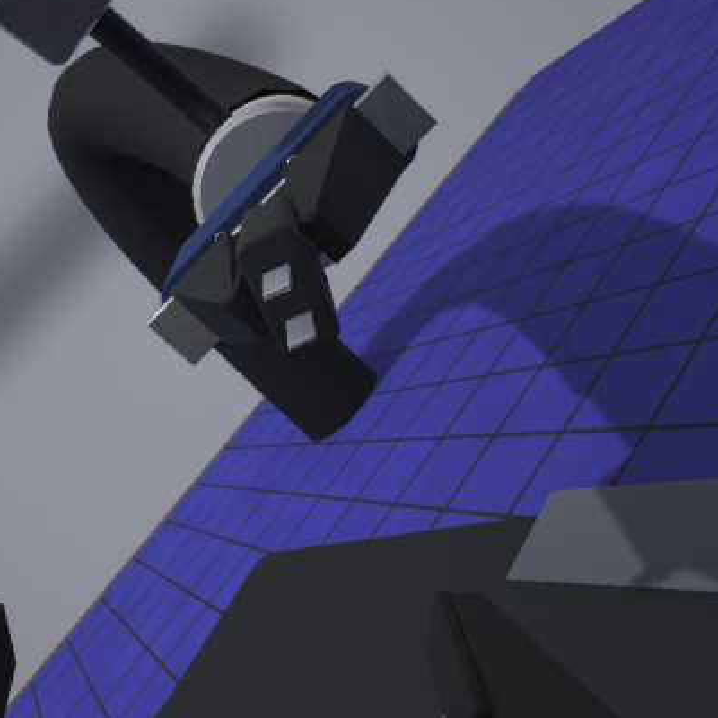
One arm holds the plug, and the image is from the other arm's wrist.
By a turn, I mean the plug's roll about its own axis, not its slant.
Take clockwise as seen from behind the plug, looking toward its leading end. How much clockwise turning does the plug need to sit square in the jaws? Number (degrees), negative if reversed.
+21
